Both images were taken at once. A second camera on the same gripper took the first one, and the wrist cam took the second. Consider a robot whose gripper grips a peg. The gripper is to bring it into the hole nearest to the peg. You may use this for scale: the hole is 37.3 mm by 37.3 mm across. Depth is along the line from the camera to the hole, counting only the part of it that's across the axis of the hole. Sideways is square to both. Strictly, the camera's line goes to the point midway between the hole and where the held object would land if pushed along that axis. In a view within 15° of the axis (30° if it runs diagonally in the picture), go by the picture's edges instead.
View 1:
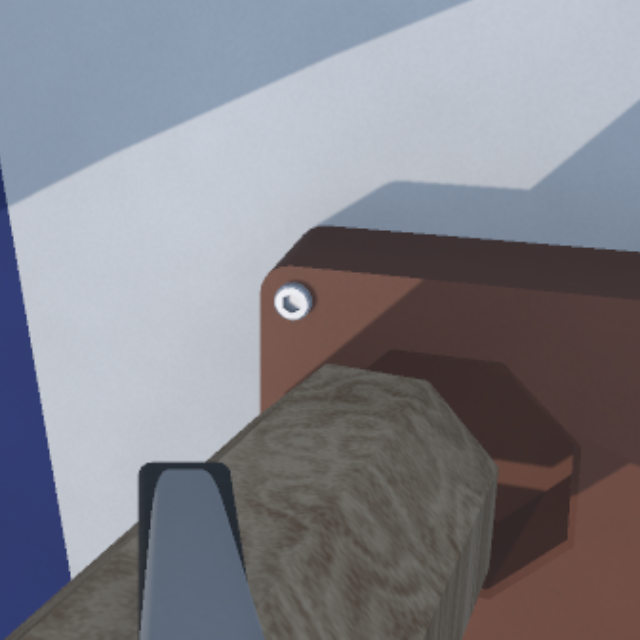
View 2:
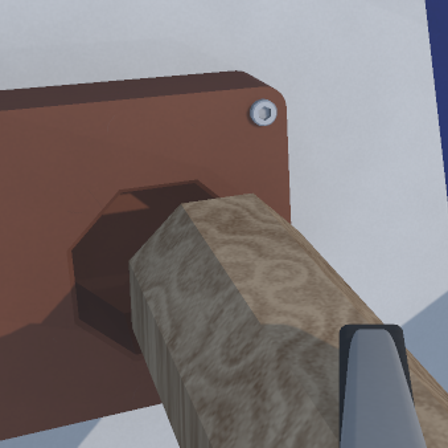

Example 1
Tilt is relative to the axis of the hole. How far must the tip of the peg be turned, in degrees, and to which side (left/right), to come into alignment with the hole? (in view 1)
5.2 degrees, left
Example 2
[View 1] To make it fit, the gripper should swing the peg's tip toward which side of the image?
Left
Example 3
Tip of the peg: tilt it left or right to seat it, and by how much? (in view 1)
Left by 5.2°
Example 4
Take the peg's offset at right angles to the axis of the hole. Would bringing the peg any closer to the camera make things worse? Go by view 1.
No
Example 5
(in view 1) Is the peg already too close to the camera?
No
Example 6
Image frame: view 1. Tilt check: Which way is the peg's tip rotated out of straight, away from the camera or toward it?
The tip is rotated 5.1° away from the camera.
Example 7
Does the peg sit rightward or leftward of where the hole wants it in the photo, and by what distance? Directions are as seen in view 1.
Leftward, 9.3 mm
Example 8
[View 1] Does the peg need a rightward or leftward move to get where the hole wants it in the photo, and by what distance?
Rightward, 9.3 mm
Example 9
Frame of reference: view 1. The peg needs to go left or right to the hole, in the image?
Right
